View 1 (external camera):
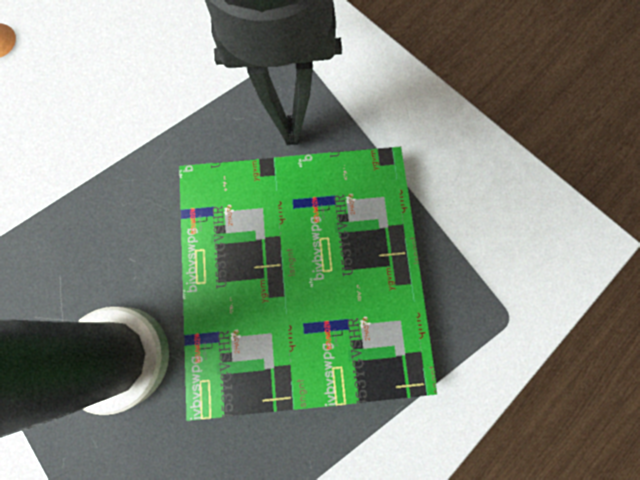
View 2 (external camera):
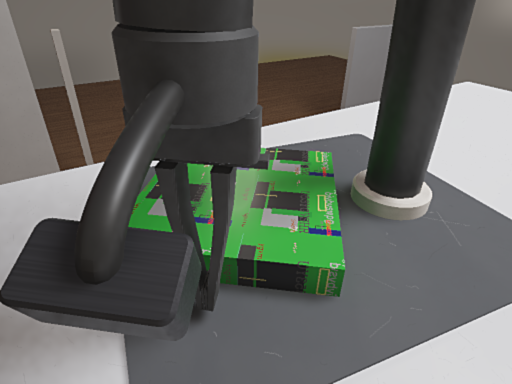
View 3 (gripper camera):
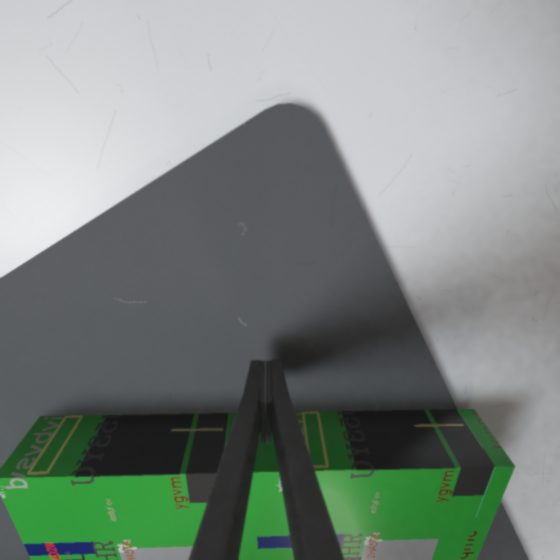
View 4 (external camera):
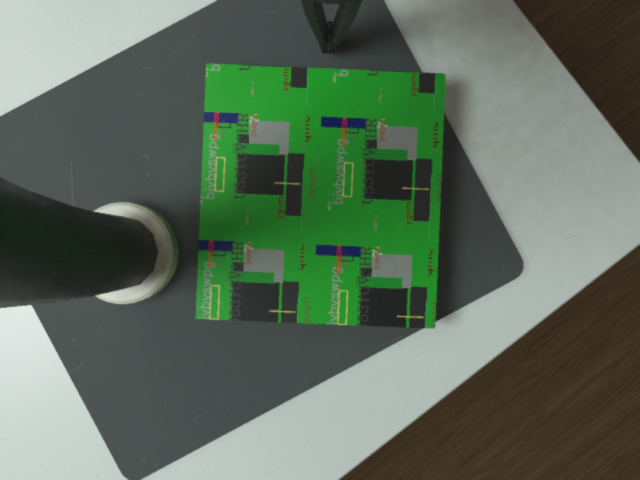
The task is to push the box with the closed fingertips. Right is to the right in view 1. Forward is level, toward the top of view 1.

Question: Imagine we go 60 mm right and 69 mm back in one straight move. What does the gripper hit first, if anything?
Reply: The box
